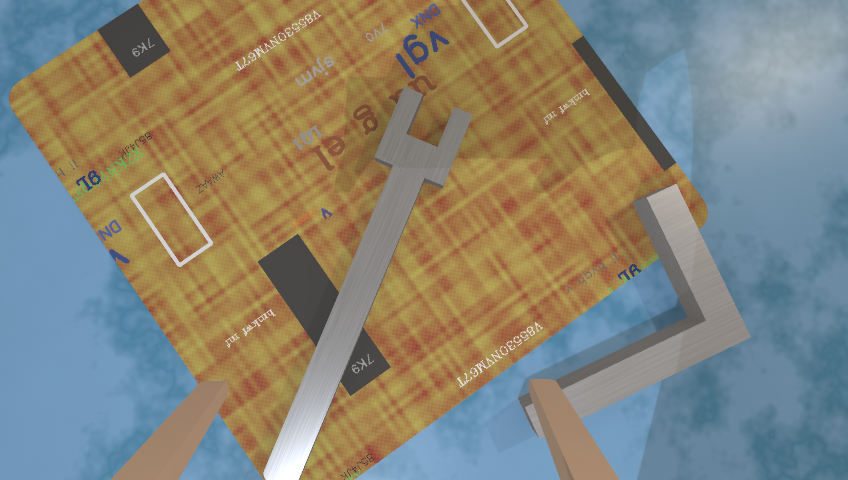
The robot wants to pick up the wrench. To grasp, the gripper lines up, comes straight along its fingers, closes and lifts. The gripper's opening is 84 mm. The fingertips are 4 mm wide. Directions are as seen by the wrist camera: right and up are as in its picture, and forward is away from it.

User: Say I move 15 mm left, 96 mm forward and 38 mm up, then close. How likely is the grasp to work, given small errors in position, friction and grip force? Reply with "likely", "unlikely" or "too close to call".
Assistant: too close to call

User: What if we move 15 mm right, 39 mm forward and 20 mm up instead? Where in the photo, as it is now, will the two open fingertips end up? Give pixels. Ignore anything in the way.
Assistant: (314, 296) and (547, 296)

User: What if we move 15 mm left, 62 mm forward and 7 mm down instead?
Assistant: (254, 356) and (460, 355)

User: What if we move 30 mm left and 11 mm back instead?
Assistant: (90, 399) and (421, 397)
